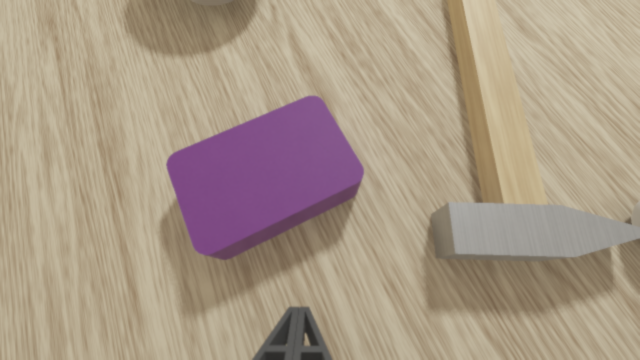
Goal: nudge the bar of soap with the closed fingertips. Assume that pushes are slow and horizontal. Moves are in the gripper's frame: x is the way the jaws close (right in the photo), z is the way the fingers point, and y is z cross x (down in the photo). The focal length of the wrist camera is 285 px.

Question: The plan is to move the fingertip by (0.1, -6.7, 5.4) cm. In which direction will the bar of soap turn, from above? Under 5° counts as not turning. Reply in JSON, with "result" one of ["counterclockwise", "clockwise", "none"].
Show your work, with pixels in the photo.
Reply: The push goes from (299, 316) to (307, 135).
In the photo, it goes mostly up.
The center of mass is at (268, 176).
The push's line passes right of the center of mass.
Pushing up, right of the center of mass, turns it counterclockwise.
Answer: {"result": "counterclockwise"}
